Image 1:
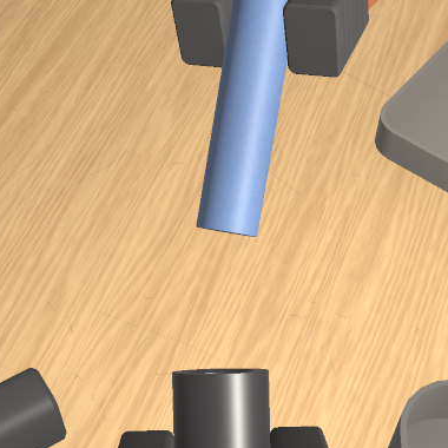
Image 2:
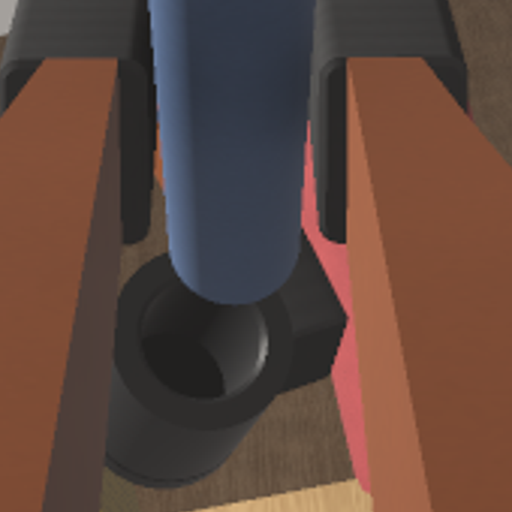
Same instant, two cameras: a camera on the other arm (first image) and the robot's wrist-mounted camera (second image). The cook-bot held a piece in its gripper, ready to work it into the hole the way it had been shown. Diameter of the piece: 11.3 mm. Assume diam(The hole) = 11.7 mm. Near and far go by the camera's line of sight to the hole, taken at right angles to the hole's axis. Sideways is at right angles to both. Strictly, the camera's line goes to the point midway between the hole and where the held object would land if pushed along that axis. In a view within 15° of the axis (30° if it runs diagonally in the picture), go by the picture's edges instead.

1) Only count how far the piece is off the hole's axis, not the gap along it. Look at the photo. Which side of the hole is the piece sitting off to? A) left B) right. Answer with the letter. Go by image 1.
B
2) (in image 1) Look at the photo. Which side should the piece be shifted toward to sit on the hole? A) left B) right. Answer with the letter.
A
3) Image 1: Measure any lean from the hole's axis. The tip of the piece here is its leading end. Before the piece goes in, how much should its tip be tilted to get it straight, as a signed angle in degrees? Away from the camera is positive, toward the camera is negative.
-4°
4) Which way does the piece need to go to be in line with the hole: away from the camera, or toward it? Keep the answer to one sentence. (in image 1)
It needs to go away from the camera.
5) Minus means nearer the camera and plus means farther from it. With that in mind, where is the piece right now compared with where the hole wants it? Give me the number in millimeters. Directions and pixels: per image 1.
-1.3 mm
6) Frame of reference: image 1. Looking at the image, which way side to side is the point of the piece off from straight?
Left
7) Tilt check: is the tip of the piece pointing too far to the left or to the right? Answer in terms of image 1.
left
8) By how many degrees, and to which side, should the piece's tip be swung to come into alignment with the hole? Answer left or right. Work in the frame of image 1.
11 degrees, right
